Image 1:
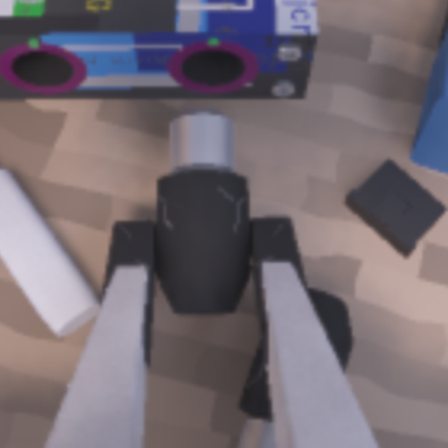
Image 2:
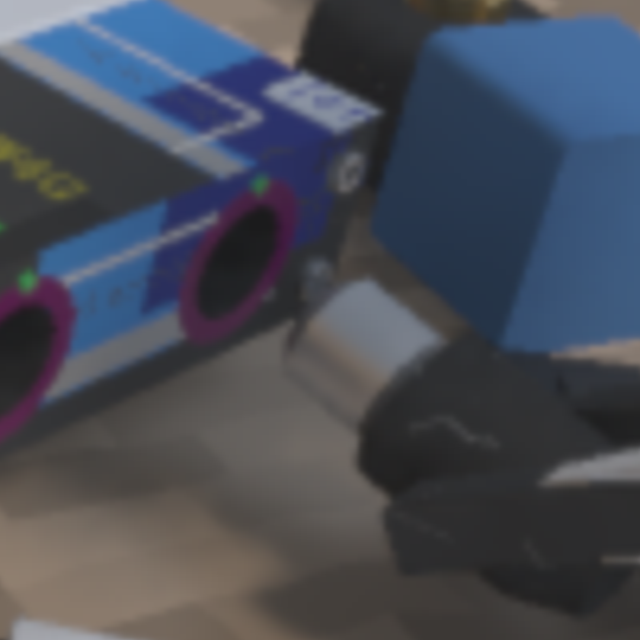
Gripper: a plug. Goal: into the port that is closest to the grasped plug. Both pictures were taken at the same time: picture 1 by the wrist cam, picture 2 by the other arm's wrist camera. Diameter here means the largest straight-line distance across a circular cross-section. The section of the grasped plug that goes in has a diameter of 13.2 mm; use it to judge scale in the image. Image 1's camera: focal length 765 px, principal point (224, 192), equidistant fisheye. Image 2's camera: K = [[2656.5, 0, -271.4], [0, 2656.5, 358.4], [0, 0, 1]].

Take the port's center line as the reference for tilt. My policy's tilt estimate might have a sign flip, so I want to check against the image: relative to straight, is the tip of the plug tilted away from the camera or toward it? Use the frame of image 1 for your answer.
The tip is tilted toward the camera.

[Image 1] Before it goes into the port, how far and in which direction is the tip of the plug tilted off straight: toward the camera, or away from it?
12° toward the camera

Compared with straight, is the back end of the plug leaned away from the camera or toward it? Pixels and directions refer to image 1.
Away from the camera

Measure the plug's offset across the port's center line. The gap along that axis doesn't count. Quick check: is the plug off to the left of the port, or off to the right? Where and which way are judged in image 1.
It's off to the left.
